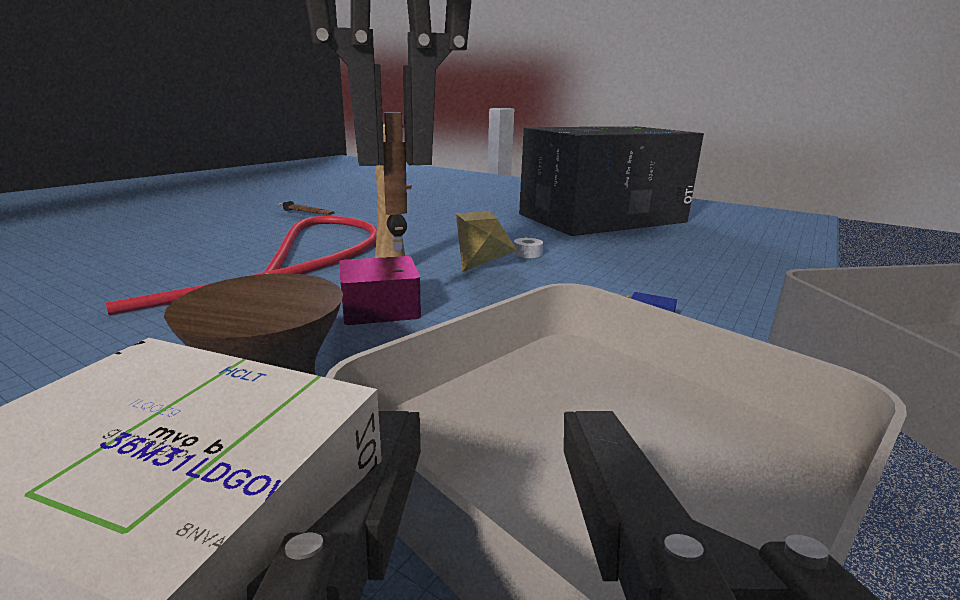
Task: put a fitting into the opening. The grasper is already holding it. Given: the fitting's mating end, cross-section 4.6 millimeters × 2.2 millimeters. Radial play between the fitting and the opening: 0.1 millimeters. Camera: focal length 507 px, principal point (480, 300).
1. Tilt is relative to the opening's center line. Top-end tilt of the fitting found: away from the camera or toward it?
The top end is tilted 2° toward the camera.

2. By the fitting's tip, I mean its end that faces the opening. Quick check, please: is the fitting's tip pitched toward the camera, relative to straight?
No

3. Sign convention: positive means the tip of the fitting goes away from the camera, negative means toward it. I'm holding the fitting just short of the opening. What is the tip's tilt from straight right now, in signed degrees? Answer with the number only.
2
